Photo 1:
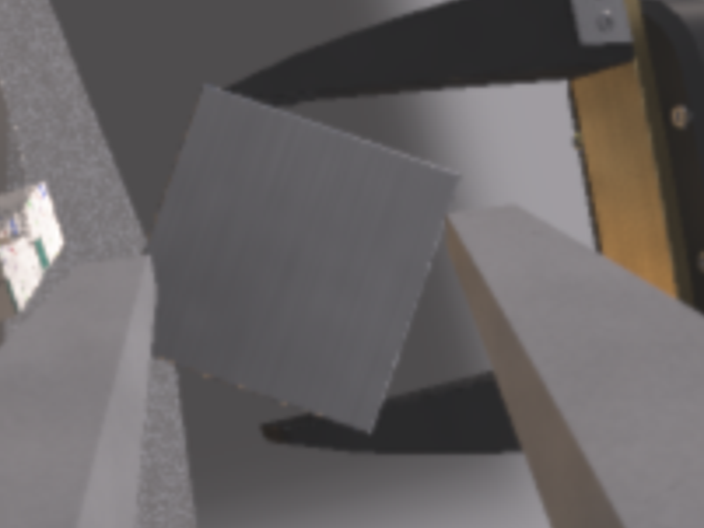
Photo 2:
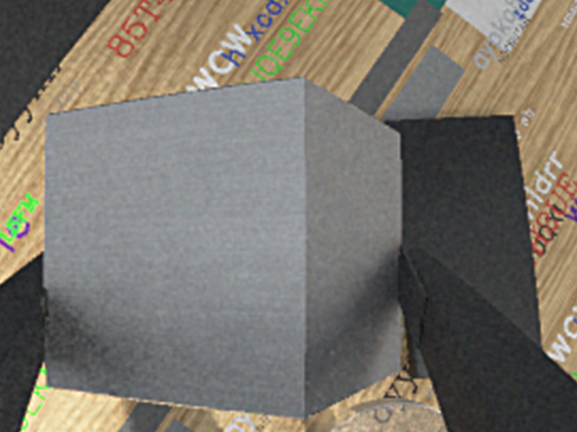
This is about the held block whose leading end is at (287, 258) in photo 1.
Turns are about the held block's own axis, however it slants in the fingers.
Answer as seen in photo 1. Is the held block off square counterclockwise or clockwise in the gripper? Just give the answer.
Clockwise

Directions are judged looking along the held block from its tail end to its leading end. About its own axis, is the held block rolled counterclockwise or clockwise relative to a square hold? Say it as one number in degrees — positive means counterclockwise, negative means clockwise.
29

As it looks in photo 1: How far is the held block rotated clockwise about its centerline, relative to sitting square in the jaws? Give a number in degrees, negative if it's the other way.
29

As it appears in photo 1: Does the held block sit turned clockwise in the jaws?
Yes
